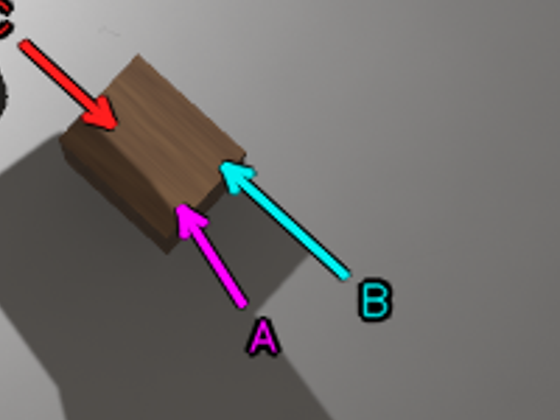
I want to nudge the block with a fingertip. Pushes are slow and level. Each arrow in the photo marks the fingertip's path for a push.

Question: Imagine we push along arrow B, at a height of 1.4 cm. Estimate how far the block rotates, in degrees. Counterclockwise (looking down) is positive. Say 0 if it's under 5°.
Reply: 21
